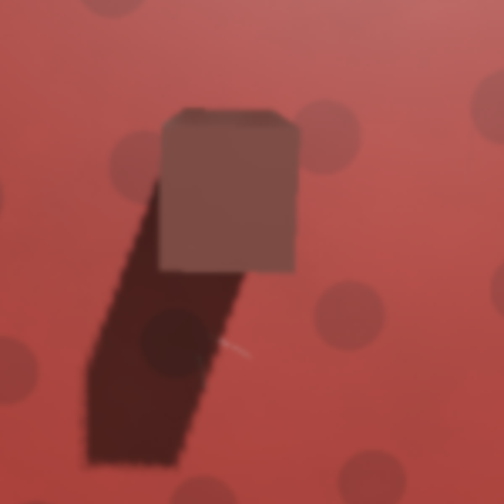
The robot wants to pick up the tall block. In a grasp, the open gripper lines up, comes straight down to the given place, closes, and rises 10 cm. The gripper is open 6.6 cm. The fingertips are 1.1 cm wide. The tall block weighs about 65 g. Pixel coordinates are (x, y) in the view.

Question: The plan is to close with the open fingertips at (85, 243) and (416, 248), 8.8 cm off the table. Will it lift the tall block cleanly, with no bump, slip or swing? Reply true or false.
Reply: true
